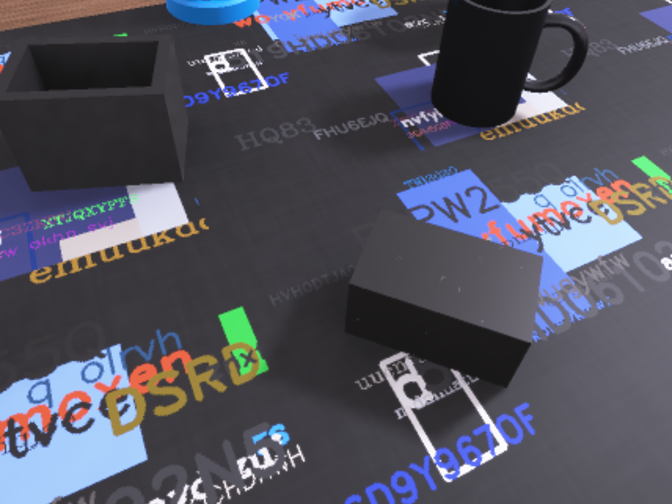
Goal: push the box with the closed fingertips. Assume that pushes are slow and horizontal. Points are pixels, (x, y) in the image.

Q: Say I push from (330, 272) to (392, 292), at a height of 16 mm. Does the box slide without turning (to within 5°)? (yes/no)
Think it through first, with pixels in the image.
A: In the image, it goes mostly right.
The center of mass is at (441, 295). Projected to the push's height, it's at (439, 302).
The push's line passes through the center of mass.
Pushing right, through the center of mass, slides it with almost no turn.
Answer: yes
